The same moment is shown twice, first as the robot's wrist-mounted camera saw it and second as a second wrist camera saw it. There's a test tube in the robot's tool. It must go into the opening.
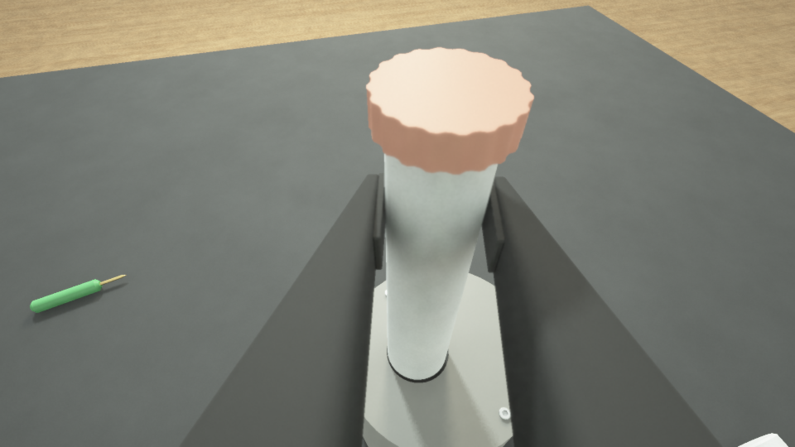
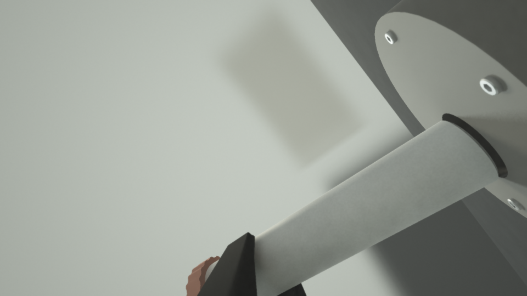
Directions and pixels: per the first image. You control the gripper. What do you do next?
It's lined up and straight, so slide it straight in.
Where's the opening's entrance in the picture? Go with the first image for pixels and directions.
(417, 351)
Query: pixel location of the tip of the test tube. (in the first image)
(416, 350)
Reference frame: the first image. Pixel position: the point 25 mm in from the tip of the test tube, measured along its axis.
(419, 325)
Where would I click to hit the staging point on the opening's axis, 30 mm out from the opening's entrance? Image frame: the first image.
(420, 321)
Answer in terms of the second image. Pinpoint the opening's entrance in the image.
(471, 144)
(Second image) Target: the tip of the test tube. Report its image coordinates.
(468, 148)
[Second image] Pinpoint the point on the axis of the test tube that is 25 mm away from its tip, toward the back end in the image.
(405, 184)
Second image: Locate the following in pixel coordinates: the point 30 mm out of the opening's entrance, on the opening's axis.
(396, 188)
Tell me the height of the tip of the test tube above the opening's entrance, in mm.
1.5
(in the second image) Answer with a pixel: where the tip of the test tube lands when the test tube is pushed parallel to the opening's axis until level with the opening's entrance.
(472, 145)
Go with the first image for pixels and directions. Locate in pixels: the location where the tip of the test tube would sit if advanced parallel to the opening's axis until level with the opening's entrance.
(416, 352)
